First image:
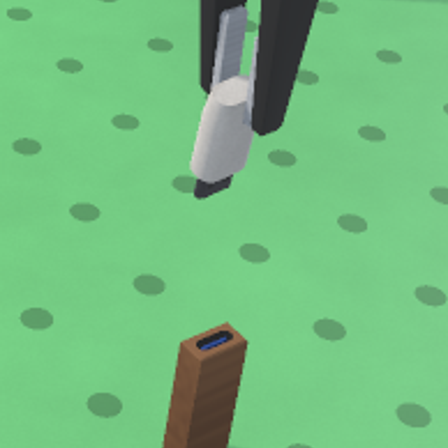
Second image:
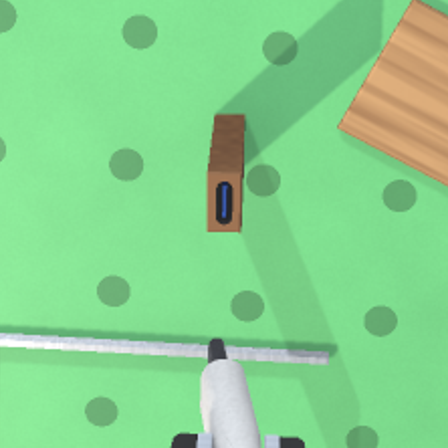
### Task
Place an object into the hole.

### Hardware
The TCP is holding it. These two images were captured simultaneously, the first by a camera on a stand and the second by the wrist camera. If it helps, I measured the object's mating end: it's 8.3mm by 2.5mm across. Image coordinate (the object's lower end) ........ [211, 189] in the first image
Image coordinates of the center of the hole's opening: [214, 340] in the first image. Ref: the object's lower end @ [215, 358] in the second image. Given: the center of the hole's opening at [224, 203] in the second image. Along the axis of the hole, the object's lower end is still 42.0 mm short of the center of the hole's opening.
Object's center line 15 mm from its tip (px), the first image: [225, 136]
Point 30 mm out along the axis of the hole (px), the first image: [235, 226]
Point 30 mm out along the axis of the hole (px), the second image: [218, 275]
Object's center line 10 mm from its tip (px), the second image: [224, 401]
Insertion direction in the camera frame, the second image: [0.01, -0.19, 0.98]
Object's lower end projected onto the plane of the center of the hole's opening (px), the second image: [224, 242]
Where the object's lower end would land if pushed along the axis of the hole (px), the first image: [183, 353]
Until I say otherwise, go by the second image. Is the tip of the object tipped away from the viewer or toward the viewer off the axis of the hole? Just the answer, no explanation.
Toward
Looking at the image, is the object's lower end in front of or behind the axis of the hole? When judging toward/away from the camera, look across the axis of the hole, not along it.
Behind
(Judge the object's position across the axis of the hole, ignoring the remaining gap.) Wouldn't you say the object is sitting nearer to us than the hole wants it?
No
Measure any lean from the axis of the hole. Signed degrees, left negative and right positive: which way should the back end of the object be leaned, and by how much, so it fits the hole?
-11°
